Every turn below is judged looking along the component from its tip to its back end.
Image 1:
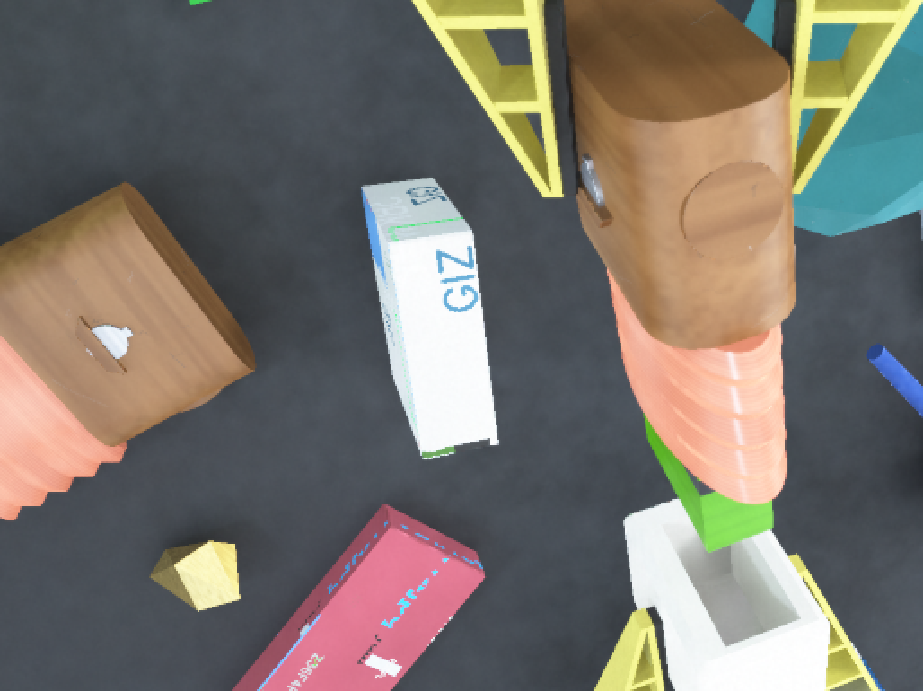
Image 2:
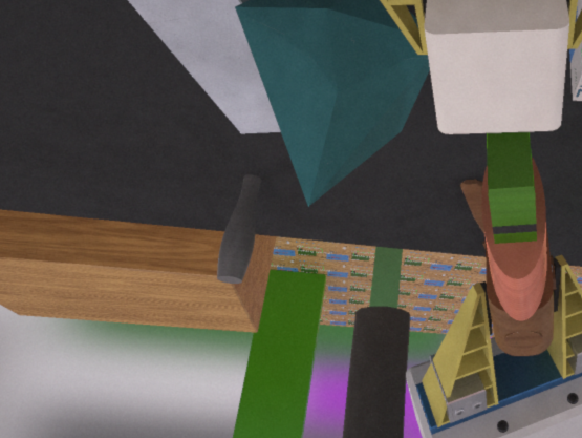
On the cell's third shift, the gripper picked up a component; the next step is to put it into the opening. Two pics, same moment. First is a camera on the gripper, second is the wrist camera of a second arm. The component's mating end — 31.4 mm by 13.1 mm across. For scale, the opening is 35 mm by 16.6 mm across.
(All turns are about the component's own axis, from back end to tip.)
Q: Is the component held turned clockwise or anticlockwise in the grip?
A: Clockwise
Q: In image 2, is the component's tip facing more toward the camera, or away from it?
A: Toward
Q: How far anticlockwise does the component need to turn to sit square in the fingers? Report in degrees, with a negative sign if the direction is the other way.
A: +21
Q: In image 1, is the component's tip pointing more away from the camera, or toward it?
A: Away
